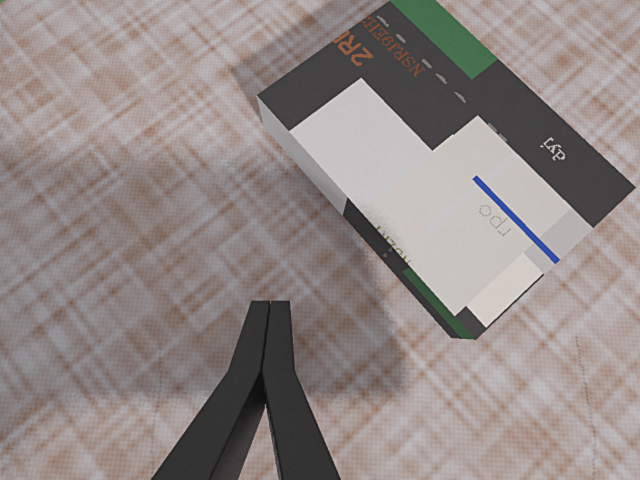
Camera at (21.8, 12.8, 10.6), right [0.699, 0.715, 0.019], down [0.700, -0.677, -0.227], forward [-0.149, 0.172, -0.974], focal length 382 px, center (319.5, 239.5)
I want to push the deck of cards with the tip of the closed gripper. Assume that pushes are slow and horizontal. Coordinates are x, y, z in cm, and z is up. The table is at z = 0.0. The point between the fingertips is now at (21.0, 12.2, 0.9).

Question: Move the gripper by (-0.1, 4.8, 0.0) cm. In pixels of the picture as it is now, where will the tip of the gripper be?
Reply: (400, 189)

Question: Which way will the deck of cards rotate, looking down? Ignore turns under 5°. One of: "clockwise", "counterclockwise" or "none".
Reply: none

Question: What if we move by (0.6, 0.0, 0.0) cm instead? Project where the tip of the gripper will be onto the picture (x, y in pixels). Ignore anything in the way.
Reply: (289, 339)
